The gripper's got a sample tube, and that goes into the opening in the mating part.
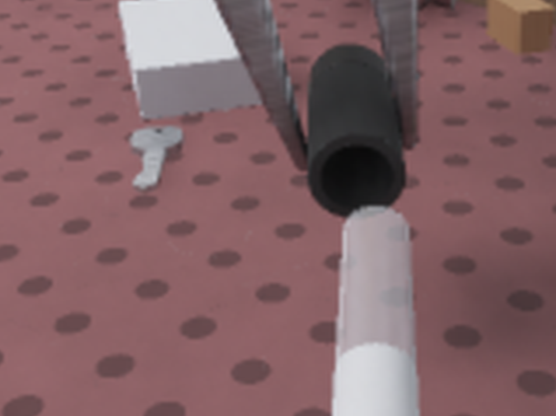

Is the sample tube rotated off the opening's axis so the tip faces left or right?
right
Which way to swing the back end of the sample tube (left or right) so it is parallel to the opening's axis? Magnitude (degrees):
3° right
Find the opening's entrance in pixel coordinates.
(356, 177)
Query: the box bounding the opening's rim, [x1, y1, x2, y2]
[320, 145, 393, 208]
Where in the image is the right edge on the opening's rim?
(393, 174)
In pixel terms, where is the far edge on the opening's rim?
(359, 209)
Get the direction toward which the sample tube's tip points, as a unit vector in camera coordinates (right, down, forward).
[0.06, -0.50, 0.87]
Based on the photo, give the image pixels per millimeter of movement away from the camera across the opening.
3.7
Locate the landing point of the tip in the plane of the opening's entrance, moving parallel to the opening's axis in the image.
(370, 176)
